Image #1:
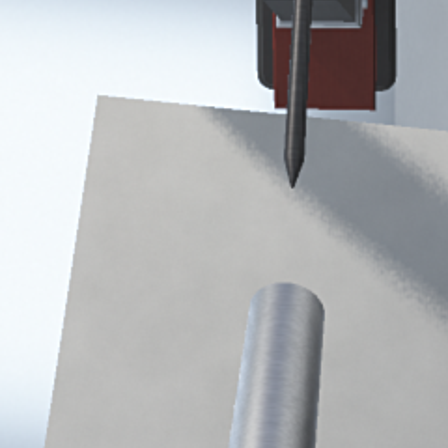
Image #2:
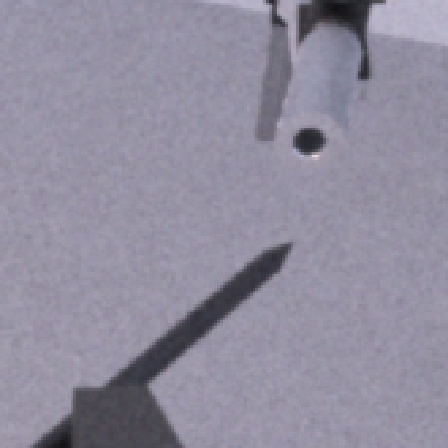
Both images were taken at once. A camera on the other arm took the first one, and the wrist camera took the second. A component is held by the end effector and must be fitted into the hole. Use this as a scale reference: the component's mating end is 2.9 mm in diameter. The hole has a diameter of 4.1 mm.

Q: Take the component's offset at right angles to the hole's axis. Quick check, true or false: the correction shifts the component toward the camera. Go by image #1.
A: True
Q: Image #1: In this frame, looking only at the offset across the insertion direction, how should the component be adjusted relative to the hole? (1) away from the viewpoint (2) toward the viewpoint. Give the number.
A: 2
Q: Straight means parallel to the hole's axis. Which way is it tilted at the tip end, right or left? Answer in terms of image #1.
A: right
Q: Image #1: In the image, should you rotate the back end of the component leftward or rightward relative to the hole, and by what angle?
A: Rightward, 3°
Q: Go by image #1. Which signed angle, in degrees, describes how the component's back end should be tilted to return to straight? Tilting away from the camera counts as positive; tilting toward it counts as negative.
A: +24°
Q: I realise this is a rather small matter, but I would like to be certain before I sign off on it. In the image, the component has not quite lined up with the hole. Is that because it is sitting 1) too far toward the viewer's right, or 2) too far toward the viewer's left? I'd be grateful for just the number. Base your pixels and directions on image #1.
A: 2
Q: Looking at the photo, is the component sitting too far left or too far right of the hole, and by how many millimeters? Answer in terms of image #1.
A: Too far left, 1.1 mm
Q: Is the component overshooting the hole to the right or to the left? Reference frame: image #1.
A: left
